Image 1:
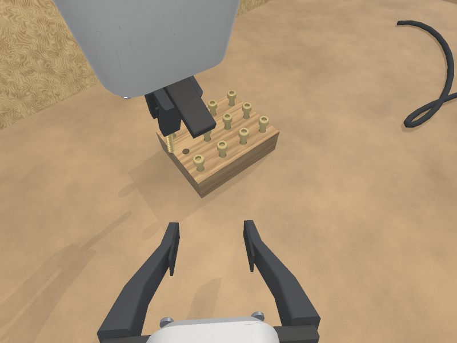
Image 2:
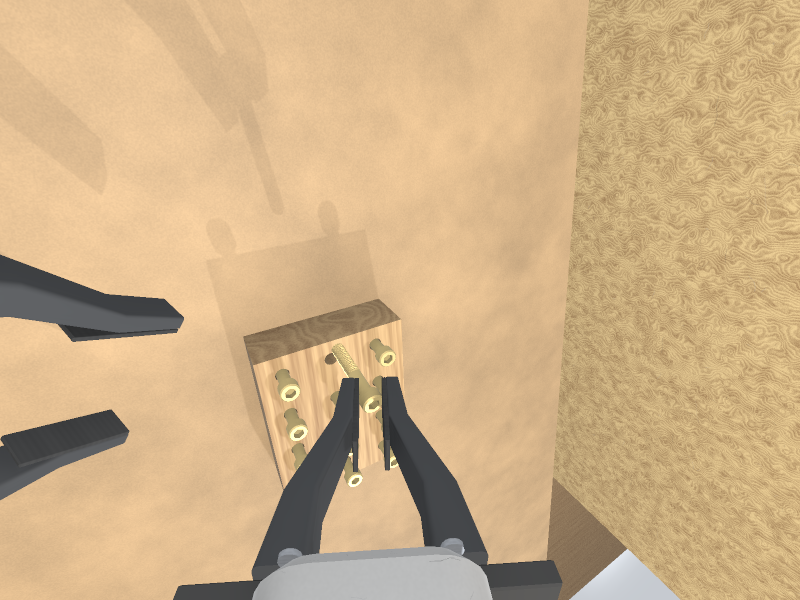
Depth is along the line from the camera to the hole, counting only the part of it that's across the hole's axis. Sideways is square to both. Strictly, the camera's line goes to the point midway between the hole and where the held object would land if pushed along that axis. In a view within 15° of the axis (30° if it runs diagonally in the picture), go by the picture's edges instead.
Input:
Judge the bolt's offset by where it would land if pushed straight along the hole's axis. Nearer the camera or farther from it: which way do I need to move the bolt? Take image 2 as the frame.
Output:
Farther from it.

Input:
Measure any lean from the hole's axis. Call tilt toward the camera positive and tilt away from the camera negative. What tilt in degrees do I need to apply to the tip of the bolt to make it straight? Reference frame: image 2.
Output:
-8.6°
